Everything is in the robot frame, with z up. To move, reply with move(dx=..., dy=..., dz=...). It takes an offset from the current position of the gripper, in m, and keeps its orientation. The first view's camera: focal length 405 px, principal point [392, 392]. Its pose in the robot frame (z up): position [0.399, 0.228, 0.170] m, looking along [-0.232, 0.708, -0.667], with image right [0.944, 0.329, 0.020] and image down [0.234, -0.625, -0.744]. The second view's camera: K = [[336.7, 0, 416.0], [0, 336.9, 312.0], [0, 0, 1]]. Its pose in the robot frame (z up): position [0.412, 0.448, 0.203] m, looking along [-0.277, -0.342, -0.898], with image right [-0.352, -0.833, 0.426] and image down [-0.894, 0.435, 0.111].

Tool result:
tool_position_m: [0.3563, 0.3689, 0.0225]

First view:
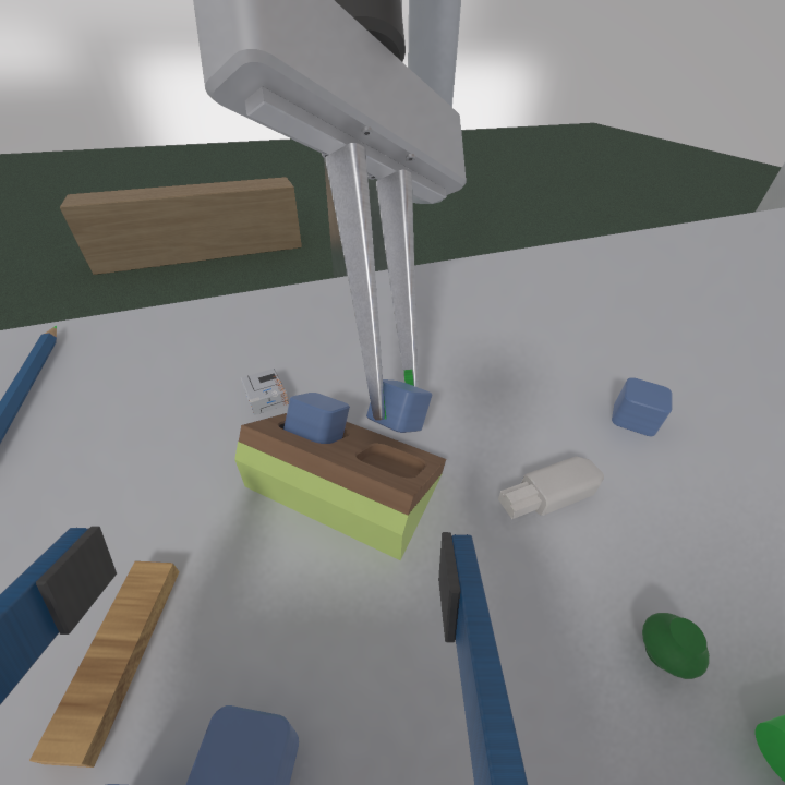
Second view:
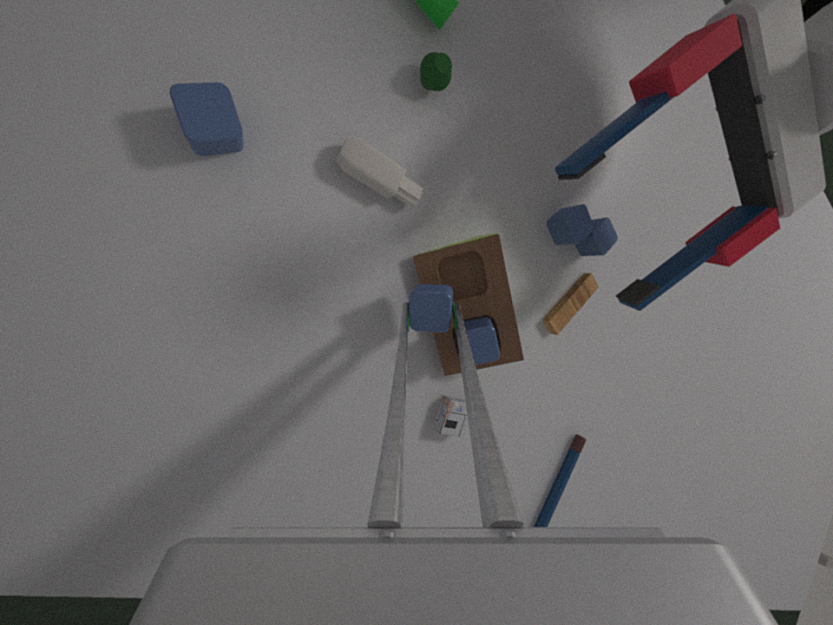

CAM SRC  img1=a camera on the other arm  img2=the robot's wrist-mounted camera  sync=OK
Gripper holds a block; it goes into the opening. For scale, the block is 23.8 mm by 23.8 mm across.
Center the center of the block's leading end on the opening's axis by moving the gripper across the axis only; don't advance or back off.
move(dx=0.0078, dy=-0.0188, dz=0.0110)
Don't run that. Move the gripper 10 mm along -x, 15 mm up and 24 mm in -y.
move(dx=-0.0100, dy=-0.0240, dz=0.0150)
